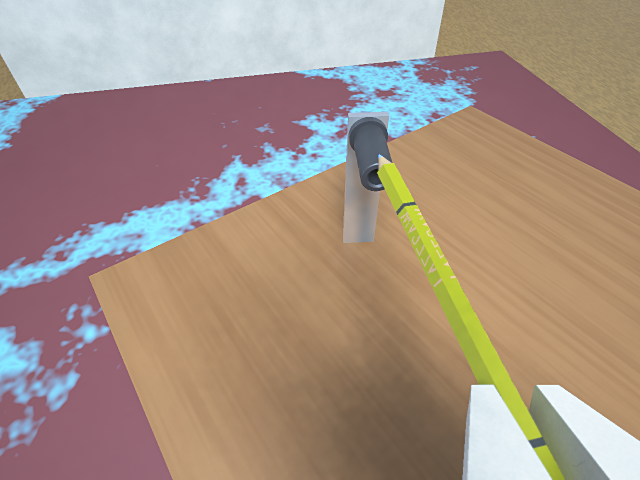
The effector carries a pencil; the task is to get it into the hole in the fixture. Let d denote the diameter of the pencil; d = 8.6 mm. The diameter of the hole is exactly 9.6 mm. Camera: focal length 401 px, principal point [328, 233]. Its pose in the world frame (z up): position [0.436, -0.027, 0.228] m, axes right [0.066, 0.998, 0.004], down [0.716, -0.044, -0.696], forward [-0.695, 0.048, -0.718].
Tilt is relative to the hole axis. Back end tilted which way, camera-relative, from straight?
Away from the camera.
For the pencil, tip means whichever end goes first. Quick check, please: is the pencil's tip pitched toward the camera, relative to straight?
Yes
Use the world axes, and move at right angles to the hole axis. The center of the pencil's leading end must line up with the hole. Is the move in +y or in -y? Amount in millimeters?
3 mm +y
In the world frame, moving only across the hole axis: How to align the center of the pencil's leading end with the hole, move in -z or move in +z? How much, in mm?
21 mm -z
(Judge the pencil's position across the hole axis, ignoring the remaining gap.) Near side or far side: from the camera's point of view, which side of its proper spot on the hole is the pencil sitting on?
Near side
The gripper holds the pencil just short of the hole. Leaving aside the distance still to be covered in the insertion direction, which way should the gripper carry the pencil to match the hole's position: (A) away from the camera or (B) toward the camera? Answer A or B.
A
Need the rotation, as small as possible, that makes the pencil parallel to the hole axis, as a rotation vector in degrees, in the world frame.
[0, -1, -8]
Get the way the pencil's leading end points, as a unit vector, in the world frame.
[-0.99, -0.15, 0.01]
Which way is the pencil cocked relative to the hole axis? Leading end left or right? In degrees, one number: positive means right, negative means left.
-8
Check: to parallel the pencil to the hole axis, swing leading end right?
yes
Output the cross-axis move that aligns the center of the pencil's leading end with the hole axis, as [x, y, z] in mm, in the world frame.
[0.0, 3.2, -20.7]
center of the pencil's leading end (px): [379, 155]
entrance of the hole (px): [378, 178]
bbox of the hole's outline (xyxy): [368, 169, 388, 186]
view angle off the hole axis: 39°
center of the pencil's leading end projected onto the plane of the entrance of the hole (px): [375, 140]
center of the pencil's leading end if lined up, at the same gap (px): [382, 193]
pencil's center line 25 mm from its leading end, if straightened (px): [389, 194]
